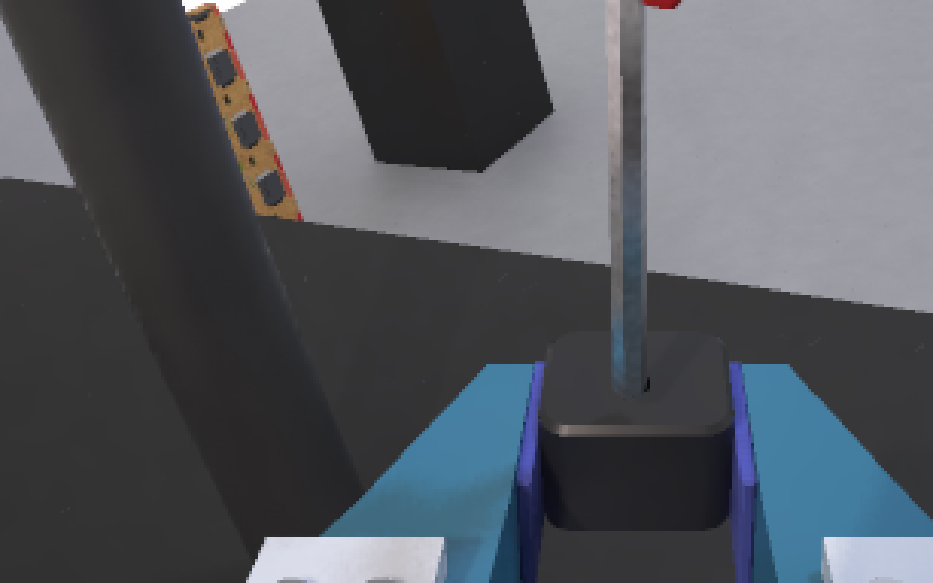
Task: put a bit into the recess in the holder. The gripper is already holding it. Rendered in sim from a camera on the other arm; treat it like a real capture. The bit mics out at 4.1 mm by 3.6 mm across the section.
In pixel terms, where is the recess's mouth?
(634, 383)
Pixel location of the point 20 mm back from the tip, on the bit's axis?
(628, 244)
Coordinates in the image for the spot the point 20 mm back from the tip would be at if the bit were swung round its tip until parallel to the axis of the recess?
(628, 244)
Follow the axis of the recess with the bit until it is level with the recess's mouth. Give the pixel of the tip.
(629, 417)
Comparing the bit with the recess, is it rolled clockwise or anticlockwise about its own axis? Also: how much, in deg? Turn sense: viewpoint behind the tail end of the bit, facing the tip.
Hard to tell from this view: probably between 38 degrees clockwise and 6 degrees clockwise. A closer look or another angle would help.
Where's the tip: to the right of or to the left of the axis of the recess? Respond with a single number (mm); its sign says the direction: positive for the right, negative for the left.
-0.5
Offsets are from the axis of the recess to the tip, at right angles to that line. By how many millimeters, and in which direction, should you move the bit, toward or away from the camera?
6.0 mm away from the camera
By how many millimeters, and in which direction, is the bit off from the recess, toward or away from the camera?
6.0 mm toward the camera
